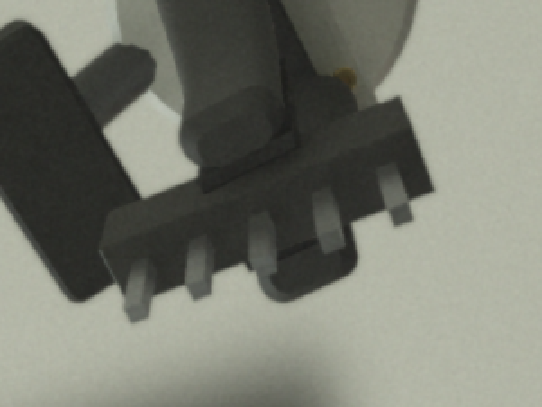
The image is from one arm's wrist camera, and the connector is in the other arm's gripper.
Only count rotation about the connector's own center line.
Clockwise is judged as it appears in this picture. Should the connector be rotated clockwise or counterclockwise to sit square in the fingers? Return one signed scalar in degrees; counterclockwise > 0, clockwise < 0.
5

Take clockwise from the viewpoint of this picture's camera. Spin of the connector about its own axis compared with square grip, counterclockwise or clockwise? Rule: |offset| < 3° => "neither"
clockwise

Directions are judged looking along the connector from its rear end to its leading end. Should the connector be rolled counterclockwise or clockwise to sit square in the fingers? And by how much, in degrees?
5° clockwise

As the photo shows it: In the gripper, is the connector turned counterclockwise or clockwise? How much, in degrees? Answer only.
5° clockwise
